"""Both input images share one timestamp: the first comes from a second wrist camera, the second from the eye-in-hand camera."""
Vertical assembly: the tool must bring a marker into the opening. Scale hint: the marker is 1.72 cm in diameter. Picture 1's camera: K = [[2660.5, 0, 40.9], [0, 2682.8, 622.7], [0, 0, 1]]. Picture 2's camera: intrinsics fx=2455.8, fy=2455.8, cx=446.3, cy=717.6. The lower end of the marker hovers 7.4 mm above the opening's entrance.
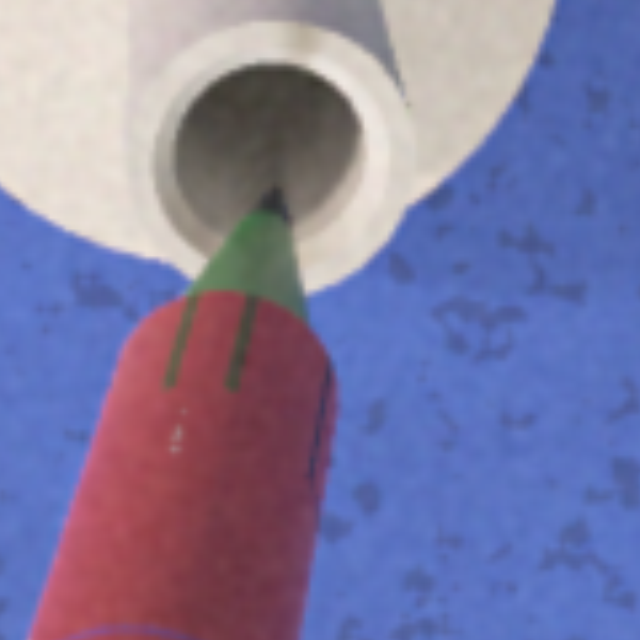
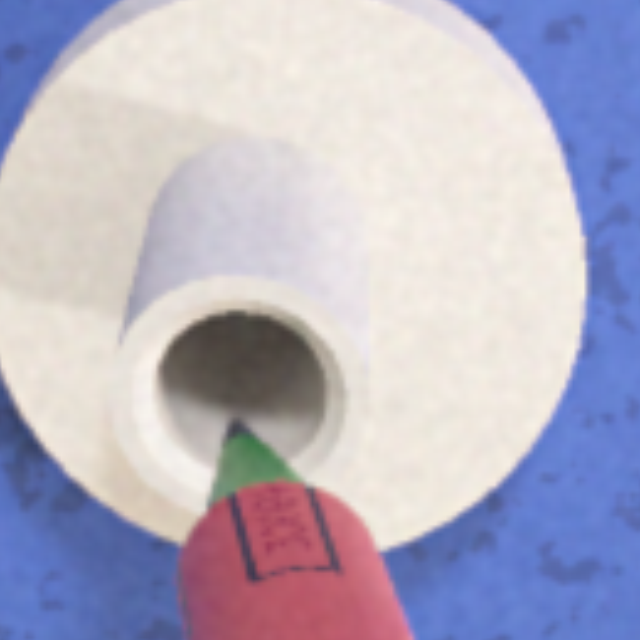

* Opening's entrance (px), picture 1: (270, 163)
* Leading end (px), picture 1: (274, 195)
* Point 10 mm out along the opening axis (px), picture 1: (275, 204)
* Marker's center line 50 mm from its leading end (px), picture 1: (207, 473)
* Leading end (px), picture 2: (235, 427)
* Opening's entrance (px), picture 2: (239, 401)
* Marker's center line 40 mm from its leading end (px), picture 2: (281, 588)
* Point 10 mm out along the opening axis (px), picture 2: (235, 439)
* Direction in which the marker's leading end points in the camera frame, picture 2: [-0.17, -0.44, 0.88]
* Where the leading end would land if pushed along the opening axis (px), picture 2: (239, 399)
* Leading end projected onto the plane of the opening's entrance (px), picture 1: (271, 165)
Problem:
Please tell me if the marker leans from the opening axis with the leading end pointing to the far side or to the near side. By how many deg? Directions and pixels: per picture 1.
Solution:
Near side, 1 degree
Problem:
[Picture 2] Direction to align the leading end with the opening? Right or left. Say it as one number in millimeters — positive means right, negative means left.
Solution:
0
